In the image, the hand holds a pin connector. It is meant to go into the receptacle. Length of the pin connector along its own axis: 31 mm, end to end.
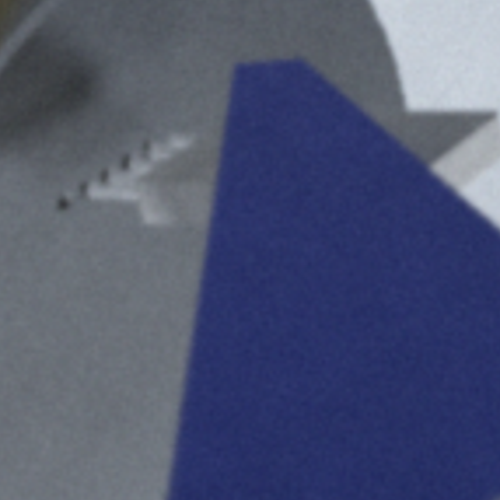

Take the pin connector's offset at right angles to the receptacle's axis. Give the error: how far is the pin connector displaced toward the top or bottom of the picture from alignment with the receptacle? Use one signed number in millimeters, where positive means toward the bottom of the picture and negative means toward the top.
-1.6 mm
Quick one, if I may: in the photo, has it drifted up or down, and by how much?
Up, 1.6 mm
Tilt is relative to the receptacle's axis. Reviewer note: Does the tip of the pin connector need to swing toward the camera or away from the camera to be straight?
The tip needs to swing 6.8° toward the camera.
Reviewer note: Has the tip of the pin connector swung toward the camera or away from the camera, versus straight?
The tip has swung 6.8° away from the camera.
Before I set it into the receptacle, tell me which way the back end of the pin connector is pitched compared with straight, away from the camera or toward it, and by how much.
Toward the camera by 6.8°
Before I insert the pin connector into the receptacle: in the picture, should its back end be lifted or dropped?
Dropped
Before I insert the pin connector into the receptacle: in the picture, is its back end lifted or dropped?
Lifted
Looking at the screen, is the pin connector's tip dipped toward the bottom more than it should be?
Yes
